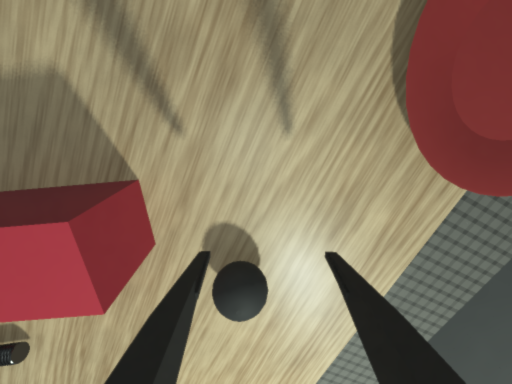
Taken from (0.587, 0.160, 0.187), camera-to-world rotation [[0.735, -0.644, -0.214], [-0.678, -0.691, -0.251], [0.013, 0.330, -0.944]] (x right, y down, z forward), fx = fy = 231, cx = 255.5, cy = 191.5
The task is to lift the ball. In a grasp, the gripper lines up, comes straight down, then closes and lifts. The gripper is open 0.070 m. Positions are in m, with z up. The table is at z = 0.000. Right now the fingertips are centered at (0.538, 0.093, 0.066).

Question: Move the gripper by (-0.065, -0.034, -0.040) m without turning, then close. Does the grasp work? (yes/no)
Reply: yes

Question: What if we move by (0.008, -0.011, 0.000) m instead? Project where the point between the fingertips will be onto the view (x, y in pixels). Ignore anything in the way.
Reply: (288, 257)

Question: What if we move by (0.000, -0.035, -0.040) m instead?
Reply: (293, 252)

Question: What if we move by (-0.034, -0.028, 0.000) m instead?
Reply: (258, 309)

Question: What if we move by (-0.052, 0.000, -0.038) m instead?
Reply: (217, 264)

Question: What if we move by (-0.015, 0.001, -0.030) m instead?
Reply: (249, 241)

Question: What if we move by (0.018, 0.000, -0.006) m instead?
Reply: (289, 230)

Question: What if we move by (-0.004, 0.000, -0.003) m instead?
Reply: (262, 255)

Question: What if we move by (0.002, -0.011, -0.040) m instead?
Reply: (276, 231)
